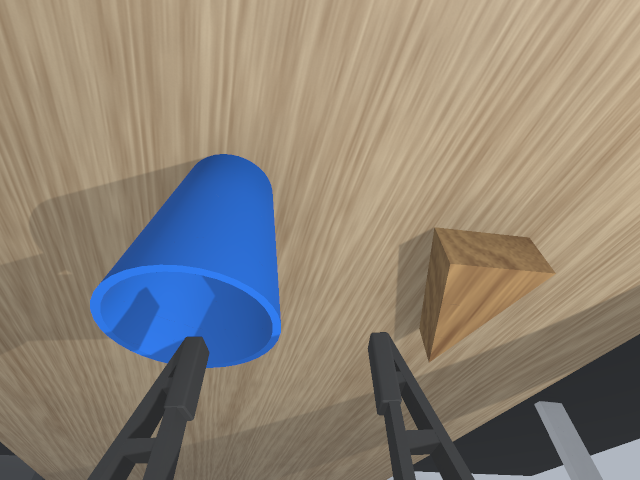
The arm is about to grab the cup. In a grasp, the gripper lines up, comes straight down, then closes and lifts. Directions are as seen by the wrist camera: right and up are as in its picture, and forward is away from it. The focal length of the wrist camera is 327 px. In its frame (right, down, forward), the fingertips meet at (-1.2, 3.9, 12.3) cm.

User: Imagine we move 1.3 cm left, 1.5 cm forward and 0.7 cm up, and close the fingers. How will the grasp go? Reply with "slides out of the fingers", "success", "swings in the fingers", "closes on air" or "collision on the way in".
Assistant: success

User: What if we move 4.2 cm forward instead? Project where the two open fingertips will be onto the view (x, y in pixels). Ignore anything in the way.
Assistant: (235, 317) and (356, 315)

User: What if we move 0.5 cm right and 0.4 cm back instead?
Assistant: (218, 347) and (385, 343)
